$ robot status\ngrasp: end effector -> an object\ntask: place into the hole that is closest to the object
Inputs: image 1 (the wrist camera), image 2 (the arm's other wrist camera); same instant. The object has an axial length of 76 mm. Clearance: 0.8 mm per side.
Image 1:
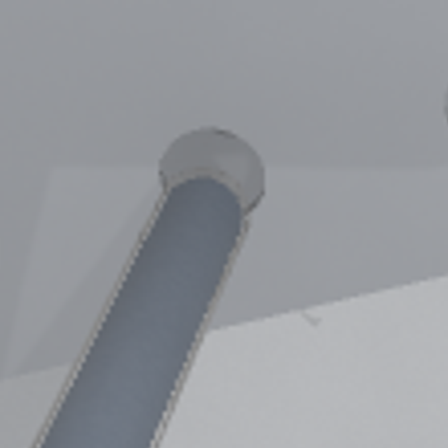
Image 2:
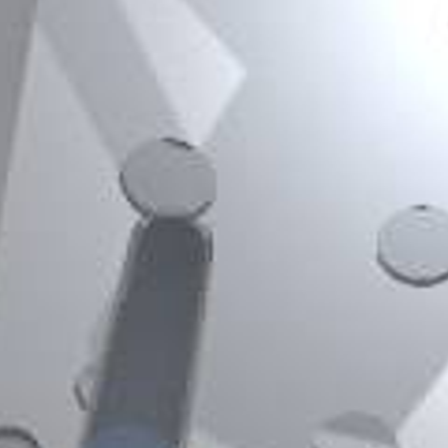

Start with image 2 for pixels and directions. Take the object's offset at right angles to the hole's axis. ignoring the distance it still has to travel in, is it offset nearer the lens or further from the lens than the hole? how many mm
further from the lens, 1 mm
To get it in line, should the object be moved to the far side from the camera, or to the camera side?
To the camera side, 1 mm.
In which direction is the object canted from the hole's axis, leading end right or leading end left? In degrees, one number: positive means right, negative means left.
-1.3
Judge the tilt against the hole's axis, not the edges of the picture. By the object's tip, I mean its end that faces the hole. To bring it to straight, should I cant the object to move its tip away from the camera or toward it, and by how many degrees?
Tip toward the camera, 5.5°
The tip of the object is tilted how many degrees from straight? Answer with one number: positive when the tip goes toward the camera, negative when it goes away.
-5.5°
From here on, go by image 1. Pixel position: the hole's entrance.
(212, 177)
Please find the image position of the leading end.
(207, 205)
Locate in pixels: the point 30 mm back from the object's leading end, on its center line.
(117, 400)
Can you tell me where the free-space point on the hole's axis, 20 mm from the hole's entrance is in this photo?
(183, 289)
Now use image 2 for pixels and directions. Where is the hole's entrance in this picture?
(168, 181)
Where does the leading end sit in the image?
(172, 242)
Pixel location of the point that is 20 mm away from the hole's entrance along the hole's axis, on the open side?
(141, 277)
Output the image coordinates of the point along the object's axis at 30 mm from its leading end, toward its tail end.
(144, 388)
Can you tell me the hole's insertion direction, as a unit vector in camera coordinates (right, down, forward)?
[-0.04, -0.55, 0.84]
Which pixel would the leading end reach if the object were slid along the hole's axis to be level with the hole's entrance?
(183, 198)
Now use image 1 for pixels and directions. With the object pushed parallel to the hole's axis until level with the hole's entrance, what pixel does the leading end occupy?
(220, 155)
